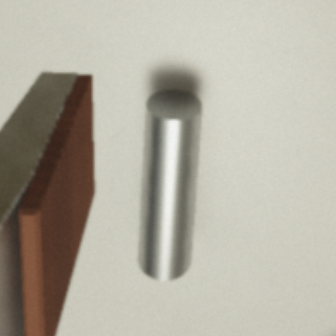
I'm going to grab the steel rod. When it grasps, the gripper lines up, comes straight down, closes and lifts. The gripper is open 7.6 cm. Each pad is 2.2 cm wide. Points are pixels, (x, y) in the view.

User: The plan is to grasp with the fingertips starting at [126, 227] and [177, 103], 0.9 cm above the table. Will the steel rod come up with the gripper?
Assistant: No
